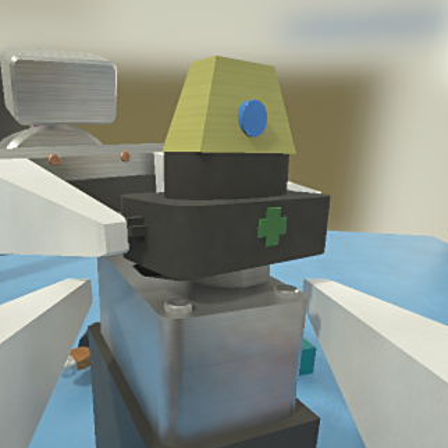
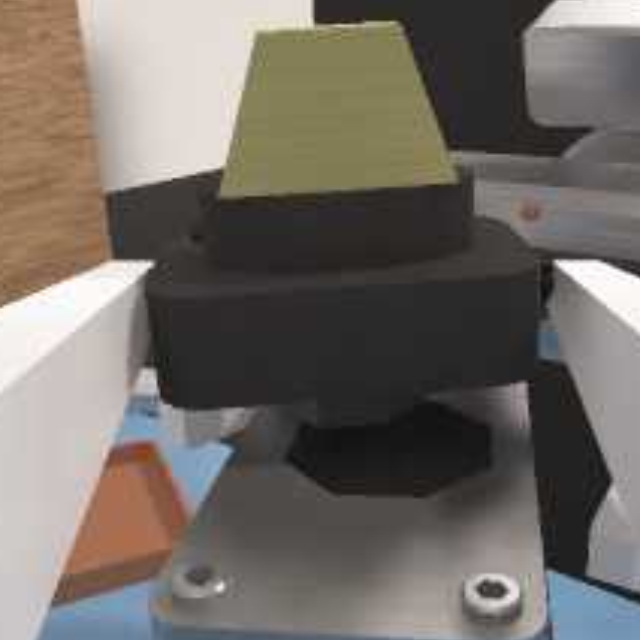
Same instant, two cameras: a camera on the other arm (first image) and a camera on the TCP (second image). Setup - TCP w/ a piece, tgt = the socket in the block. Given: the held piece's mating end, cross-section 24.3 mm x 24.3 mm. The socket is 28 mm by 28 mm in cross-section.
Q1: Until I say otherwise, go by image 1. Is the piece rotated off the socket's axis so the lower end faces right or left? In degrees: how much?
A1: Right, 1°
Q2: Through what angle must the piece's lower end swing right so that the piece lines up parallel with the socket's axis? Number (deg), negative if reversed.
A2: -1
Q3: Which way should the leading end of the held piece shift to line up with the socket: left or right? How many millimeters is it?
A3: Left, 14.2 mm
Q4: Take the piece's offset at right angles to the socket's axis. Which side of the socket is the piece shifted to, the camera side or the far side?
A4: The camera side, 10.6 mm.
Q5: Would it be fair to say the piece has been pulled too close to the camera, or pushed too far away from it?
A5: pulled
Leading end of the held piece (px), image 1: (226, 275)
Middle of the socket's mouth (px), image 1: (180, 266)
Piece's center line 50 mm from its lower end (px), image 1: (233, 86)
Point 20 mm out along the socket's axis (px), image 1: (180, 202)
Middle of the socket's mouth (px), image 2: (390, 443)
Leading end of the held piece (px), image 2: (348, 391)
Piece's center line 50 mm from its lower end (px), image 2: (329, 64)
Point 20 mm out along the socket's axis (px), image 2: (385, 307)
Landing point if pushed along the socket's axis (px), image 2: (348, 395)
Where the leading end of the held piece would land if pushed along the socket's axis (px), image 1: (226, 278)
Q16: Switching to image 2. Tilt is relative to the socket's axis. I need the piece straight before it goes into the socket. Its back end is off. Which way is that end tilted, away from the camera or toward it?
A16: Toward the camera.
